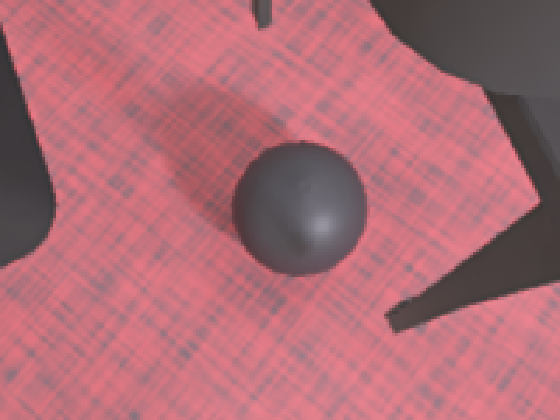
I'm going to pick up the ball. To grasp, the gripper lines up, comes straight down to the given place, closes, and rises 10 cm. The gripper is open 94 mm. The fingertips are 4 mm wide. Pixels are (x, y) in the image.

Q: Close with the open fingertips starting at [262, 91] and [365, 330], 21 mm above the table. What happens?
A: It's held firmly, and lifts cleanly.
